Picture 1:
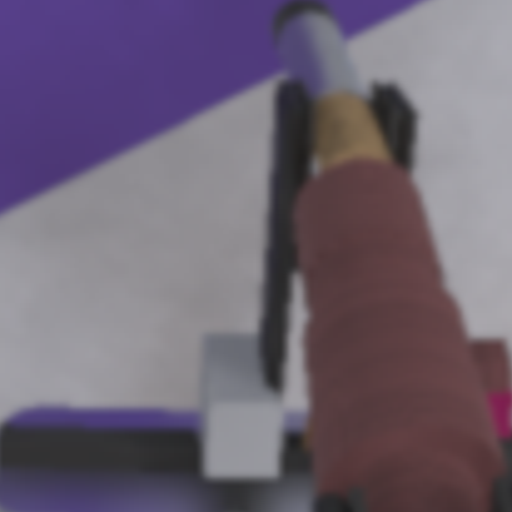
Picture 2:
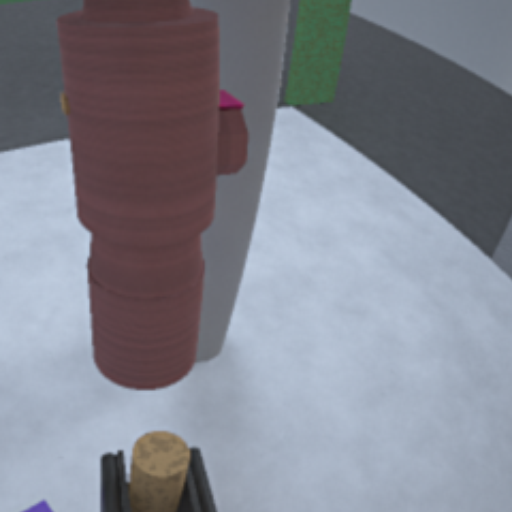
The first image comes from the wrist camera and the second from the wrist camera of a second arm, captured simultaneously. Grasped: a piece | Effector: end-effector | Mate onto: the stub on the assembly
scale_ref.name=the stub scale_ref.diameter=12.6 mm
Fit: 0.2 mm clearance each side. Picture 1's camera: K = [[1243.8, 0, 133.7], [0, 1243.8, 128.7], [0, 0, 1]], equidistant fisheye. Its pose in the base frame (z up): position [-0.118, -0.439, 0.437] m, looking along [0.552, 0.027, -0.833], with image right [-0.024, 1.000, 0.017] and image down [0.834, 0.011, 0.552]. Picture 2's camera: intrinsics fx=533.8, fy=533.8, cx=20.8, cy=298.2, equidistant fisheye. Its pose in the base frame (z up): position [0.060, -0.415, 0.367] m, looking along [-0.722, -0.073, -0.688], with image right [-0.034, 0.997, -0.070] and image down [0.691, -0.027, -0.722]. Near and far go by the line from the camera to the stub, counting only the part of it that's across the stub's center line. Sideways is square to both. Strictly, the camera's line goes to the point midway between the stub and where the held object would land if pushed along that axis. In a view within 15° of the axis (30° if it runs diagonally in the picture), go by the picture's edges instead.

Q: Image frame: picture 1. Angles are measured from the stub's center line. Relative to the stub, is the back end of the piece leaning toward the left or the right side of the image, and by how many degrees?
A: Toward the left side, 4 degrees
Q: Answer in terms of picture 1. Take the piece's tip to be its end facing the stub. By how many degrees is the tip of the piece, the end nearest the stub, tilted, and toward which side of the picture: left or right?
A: 4° to the right
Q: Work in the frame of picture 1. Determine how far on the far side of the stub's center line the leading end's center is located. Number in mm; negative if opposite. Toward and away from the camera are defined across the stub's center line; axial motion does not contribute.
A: -7.6
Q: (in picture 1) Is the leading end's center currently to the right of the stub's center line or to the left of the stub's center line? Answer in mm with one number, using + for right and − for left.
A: -1.9
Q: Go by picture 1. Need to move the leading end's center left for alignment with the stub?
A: No
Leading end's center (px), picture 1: [359, 213]
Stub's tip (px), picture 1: [359, 179]
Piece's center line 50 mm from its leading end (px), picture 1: [401, 431]
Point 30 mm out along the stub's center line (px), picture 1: [392, 271]
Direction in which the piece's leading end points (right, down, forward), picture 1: [0.05, -0.46, 0.88]
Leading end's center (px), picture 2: [144, 352]
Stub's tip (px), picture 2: [161, 452]
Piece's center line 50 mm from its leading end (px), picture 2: [142, 92]
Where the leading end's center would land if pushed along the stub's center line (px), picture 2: [136, 431]
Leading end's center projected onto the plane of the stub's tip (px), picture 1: [336, 146]
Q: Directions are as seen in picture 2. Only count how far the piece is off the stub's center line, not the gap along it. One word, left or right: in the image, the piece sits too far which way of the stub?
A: left
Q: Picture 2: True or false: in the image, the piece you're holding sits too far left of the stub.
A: True
